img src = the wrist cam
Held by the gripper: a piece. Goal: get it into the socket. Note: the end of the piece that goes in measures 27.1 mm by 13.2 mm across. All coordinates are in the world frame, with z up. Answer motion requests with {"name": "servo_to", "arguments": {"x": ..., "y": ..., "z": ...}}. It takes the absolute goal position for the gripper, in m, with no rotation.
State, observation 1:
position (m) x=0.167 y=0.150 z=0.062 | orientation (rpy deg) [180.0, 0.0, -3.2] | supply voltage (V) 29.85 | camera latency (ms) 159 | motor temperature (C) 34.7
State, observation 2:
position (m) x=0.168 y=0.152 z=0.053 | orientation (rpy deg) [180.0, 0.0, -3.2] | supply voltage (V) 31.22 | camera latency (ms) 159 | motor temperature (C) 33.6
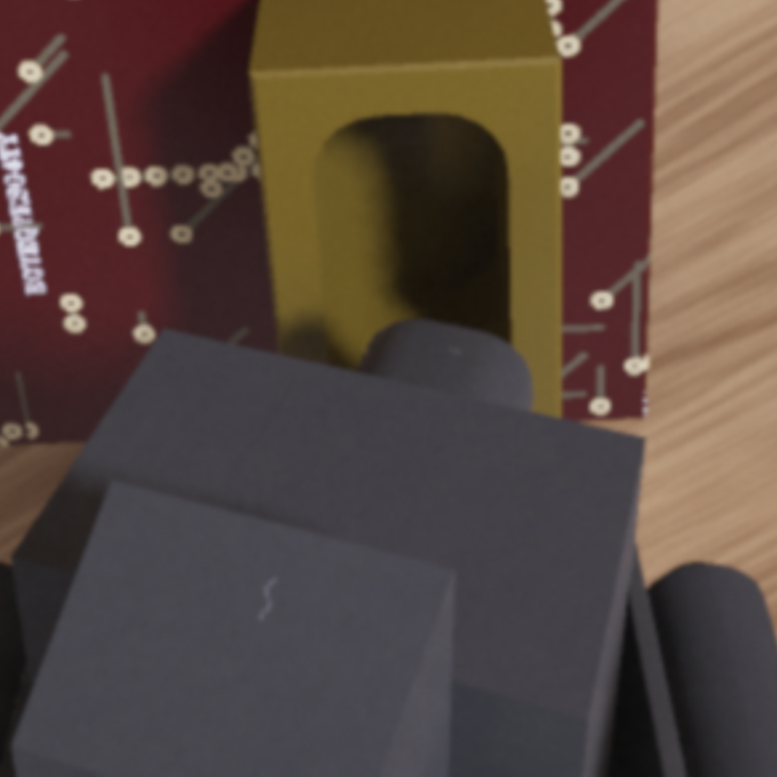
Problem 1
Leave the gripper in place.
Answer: {"name": "servo_to", "arguments": {"x": 0.168, "y": 0.152, "z": 0.053}}
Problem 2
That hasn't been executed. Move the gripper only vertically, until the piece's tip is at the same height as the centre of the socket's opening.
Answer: {"name": "servo_to", "arguments": {"x": 0.168, "y": 0.152, "z": 0.041}}
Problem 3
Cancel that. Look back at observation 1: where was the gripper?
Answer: x=0.167 y=0.150 z=0.062
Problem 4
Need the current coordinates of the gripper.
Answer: x=0.168 y=0.152 z=0.053
